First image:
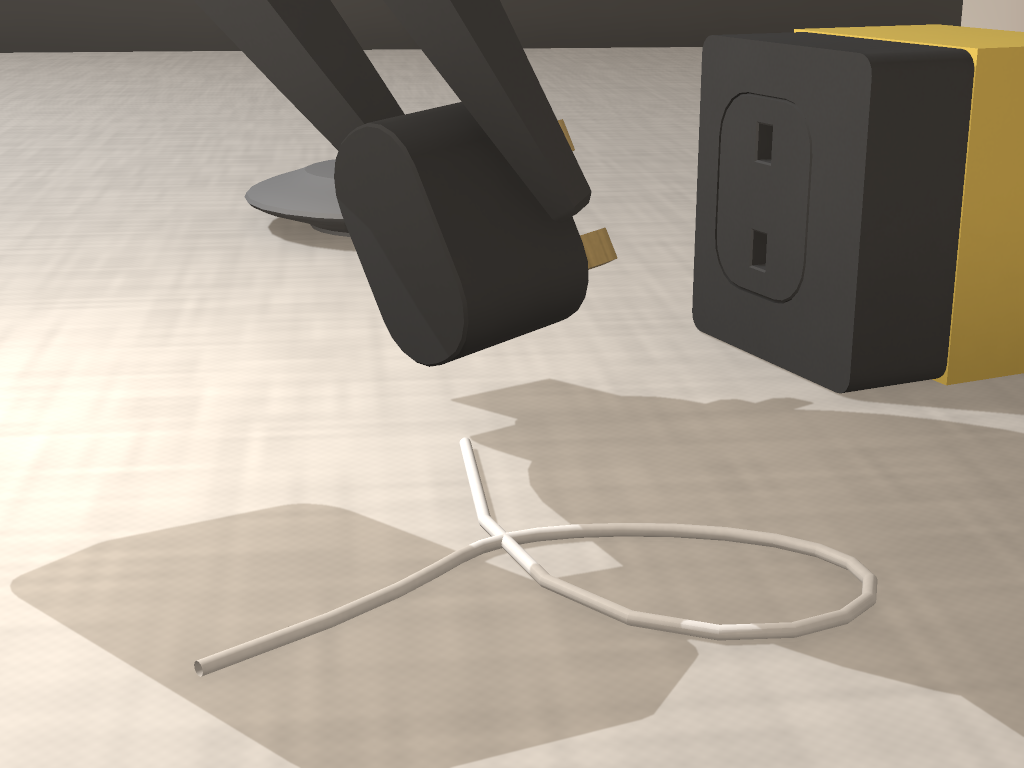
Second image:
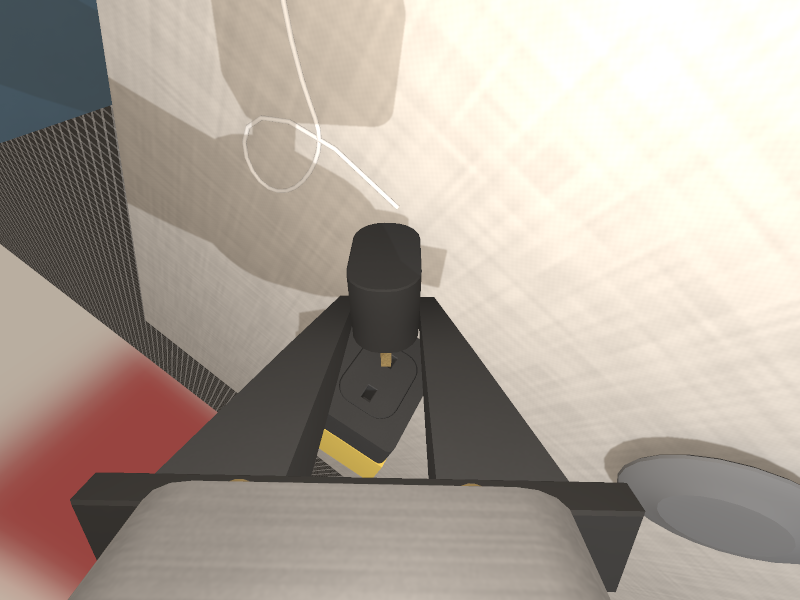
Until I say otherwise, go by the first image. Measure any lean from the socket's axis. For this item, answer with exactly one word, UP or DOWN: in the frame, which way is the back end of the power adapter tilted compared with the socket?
DOWN

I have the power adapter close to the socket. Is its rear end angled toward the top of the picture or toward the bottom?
Bottom

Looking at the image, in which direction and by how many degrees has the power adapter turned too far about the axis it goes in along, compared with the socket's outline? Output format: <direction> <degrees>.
counterclockwise 26

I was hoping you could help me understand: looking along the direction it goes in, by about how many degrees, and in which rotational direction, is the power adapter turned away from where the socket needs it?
26° counterclockwise

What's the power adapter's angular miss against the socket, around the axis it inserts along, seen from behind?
26 degrees counterclockwise

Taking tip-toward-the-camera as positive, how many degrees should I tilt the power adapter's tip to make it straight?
16 degrees

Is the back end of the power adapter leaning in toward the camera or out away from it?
toward

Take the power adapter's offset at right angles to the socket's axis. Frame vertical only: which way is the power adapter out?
Toward the top

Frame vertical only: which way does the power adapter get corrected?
Toward the bottom

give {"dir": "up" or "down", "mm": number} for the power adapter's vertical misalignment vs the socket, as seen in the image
{"dir": "up", "mm": 4}

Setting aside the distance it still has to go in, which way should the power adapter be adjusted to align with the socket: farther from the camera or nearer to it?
Farther
